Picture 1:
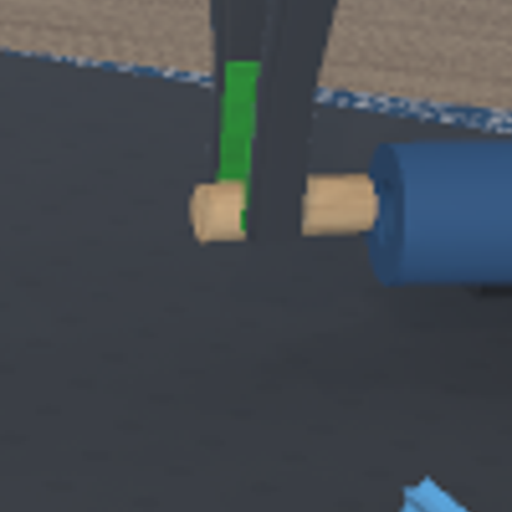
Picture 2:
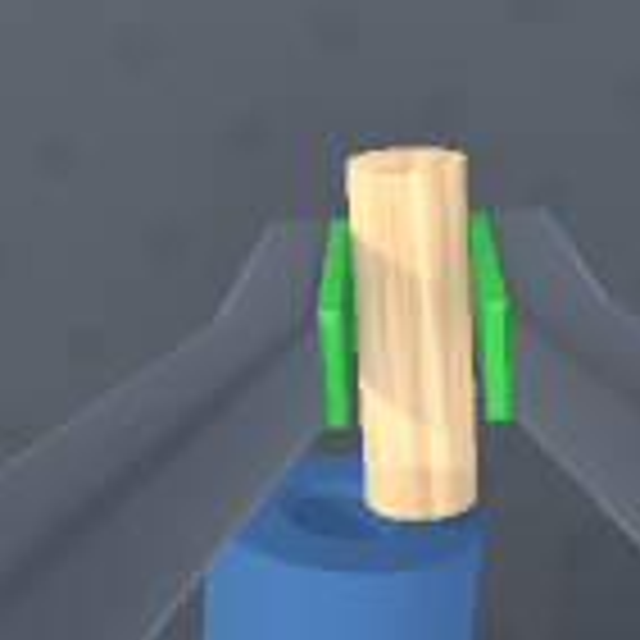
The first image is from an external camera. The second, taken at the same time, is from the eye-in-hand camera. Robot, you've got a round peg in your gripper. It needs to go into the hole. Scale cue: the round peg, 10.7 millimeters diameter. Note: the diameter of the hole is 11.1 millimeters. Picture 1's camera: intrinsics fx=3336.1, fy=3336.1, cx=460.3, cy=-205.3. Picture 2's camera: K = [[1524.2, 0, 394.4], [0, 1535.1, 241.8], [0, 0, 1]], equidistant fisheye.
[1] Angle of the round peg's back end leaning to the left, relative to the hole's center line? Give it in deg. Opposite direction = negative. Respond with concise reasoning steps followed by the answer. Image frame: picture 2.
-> Leading end at [421, 496]
30 mm back along its center line: [407, 192]
If it were straight, that would be at [452, 193]
The difference has a component of 45.5 px to the left
At about 10.99 px/mm, that's 45.5 / 10.99 = 4.1 mm
Its back end leans asin(4.1 / 30) = 8° that way, so its leading end points to the right
Final answer: 8
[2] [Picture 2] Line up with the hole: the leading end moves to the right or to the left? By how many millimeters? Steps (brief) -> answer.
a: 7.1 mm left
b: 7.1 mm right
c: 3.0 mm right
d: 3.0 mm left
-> Leading end at [421, 496], hole at [346, 509]
Gap along the axis ≈ 2.0 mm
Pushed straight in, it lands at [419, 514]
Its miss has a component of 73.4 px to the right
Scale that way ≈ 10.28 px/mm
Offset = 73.4 / 10.28 = 7.1 mm
Final answer: a
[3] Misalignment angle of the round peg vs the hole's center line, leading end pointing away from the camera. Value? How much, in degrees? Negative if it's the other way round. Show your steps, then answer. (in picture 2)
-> If it were straight, the round peg would be seen about 66° from end-on
It's seen about 66° from end-on
Its back end leans 66 - 66 = 0°
Final answer: 0
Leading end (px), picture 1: [364, 202]
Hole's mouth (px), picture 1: [384, 213]
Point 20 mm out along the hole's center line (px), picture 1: [282, 215]
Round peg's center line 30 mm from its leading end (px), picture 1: [217, 212]
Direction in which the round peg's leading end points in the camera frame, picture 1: [0.90, -0.01, 0.43]
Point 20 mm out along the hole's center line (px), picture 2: [363, 312]
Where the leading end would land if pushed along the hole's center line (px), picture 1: [374, 202]
